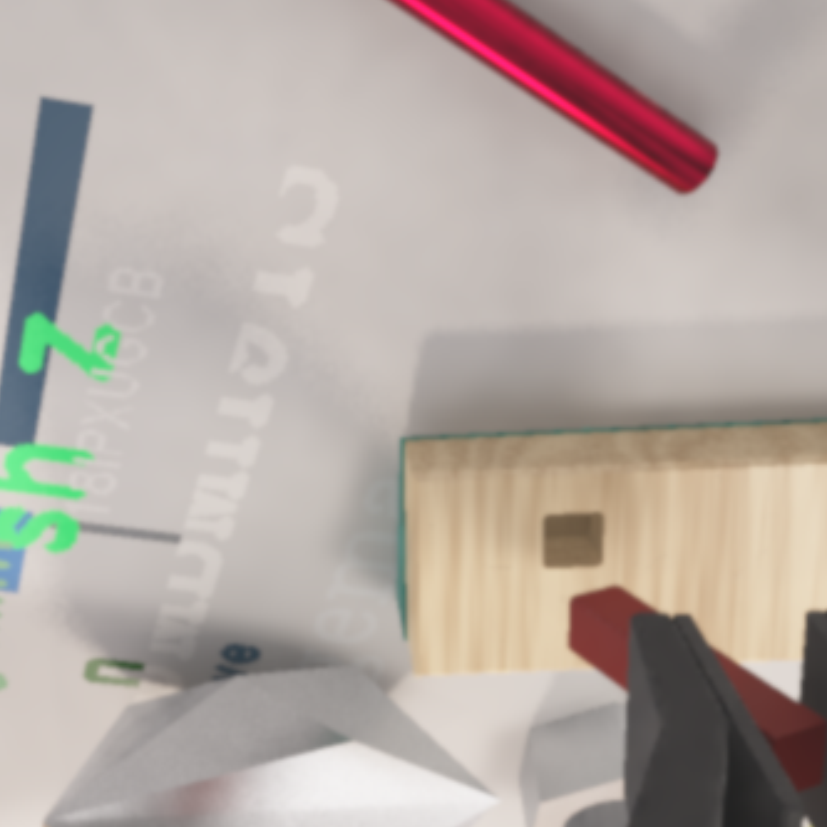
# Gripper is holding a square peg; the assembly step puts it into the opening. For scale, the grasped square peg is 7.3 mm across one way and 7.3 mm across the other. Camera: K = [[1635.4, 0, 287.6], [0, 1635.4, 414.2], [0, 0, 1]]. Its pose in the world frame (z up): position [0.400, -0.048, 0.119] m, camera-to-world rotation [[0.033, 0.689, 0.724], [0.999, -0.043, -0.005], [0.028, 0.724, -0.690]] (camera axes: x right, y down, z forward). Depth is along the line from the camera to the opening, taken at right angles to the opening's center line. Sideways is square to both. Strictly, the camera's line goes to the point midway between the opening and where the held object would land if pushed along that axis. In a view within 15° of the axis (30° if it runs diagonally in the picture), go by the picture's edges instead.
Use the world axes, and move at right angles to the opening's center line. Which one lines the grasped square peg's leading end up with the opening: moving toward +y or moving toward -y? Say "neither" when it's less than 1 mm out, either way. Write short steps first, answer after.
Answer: Move to the right ≈ 1.0 mm, along [-0.31, 0.94, -0.14]
Move further from the camera ≈ -3.7 mm, along [0.86, 0.34, 0.39]
y: 1.0 × 0.94 + -3.7 × 0.34 = -0.3 mm
Answer: neither

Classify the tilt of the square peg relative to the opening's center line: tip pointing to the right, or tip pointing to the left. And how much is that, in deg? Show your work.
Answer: Tip at [594, 617]
30 mm back along its center line: [765, 736]
If it were straight, that would be at [648, 761]
The difference has a component of 119.1 px to the right
At about 9.9 px/mm, that's 119.1 / 9.9 = 12.0 mm
Its rear end leans asin(12.0 / 30) = 24° that way, so its tip points to the left
Answer: 24° left

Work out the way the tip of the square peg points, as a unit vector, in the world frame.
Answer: [0.39, -0.42, -0.82]

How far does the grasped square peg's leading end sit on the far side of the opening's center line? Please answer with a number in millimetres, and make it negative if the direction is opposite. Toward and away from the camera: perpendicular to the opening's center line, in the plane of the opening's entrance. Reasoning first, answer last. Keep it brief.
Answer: Tip at [594, 617], opening at [573, 540]
Gap along the axis ≈ 12.7 mm
Pushed straight in, it lands at [575, 567]
Its miss has a component of 26.2 px further from the camera
Scale that way ≈ 7.06 px/mm
Offset = 26.2 / 7.06 = 3.7 mm
Answer: +3.7

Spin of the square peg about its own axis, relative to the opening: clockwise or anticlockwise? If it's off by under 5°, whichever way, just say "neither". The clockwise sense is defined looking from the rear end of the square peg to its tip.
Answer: neither

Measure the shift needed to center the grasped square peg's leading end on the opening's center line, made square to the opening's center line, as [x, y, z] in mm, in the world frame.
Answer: [-3.5, -0.3, -1.6]

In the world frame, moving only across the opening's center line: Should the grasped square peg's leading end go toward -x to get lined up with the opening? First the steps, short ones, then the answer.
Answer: Move to the right ≈ 1.0 mm, along [-0.31, 0.94, -0.14]
Move further from the camera ≈ -3.7 mm, along [0.86, 0.34, 0.39]
x: 1.0 × -0.31 + -3.7 × 0.86 = -3.5 mm
Answer: Yes
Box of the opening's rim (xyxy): [542, 511, 604, 569]
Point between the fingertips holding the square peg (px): [741, 704]
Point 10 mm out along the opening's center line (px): [587, 578]
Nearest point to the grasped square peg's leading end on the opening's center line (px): [592, 588]
